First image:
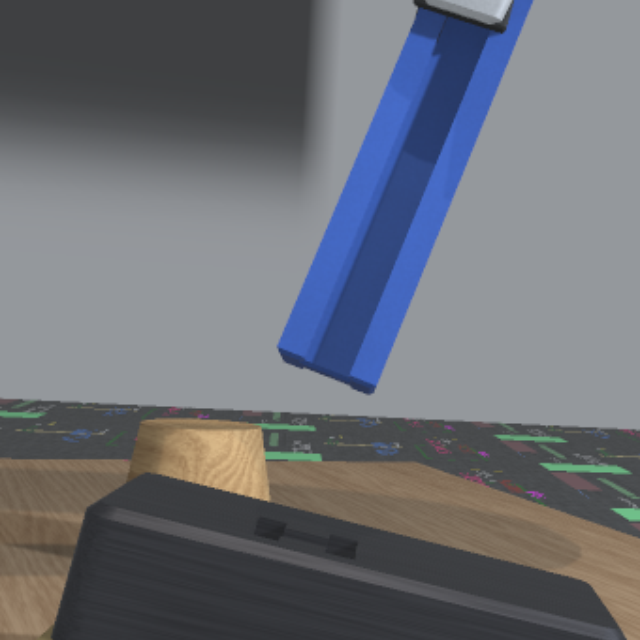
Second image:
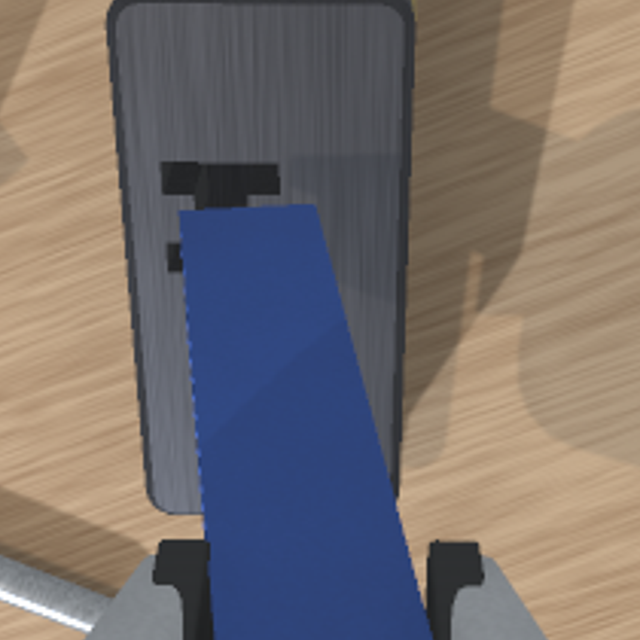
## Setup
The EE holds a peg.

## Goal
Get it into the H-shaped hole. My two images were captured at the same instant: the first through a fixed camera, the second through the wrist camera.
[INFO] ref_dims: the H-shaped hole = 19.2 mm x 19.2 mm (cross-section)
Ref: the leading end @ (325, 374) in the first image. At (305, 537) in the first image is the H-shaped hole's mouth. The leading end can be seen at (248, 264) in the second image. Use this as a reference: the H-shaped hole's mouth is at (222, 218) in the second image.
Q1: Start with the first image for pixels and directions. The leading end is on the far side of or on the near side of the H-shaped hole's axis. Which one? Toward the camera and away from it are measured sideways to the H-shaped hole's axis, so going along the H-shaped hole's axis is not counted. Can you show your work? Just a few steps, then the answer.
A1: The first image: leading end at (325, 374), H-shaped hole at (305, 537)
The second image: leading end at (248, 264), H-shaped hole at (222, 218)
Let g be the gap along the axis, d the offset away from the first image's camera, and s the offset to the right in the first image
s ≈ -4.3 mm
In the first image it looks 30.1 mm out along the axis: 0.98 g + 0.18 d = 30.1
In the second image it looks 5.1 mm across the axis (right is positive): 0.96 d + 0.27 s = 5.1
Solving: g = 29.5 mm, d = 6.5 mm
=> Far side
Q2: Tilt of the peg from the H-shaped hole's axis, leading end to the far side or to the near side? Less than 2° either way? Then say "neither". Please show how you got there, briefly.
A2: If it were straight, the peg would be seen about 87° from end-on
It's seen about 94° from end-on
Its tail end leans 94 - 87 = 7° to the far side, so its leading end points to the near side
=> Near side
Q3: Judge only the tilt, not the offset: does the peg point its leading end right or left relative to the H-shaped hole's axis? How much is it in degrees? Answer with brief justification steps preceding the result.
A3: Leading end at (325, 374)
50 mm back along its center line: (424, 135)
If it were straight, that would be at (397, 117)
The difference has a component of 31.5 px right
At about 5.35 px/mm, that's 31.5 / 5.35 = 5.9 mm
Its tail end leans asin(5.9 / 50) = 7° that way, so its leading end points left
=> 7° left
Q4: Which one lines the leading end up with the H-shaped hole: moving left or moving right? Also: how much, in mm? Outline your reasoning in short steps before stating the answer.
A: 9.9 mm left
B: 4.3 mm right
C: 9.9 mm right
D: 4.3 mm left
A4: Leading end at (325, 374), H-shaped hole at (305, 537)
Gap along the axis ≈ 29.4 mm
Pushed straight in, it lands at (283, 525)
Its miss has a component of 23.7 px left
Scale that way ≈ 5.5 px/mm
Offset = 23.7 / 5.5 = 4.3 mm
=> B
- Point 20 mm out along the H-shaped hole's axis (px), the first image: (334, 432)
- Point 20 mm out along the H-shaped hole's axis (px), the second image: (211, 267)
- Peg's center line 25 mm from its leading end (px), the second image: (265, 361)
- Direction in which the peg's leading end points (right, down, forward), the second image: [-0.14, -0.60, 0.79]
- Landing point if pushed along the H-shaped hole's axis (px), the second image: (260, 192)
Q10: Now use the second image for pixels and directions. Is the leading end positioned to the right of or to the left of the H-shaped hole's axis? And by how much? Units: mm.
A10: 5.3 mm right
